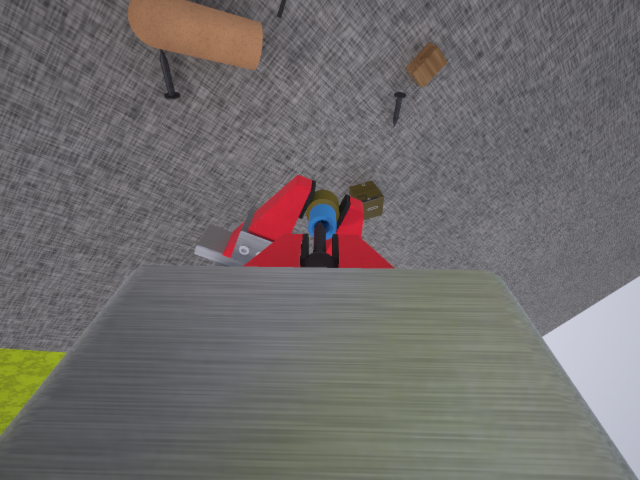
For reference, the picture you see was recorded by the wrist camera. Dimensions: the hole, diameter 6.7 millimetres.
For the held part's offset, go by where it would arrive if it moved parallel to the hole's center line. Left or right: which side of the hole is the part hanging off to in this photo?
left
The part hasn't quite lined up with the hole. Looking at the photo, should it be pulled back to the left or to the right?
It should be pulled back to the right.
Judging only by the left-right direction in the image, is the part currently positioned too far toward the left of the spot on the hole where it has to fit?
Yes
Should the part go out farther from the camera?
Yes
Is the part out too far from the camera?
No
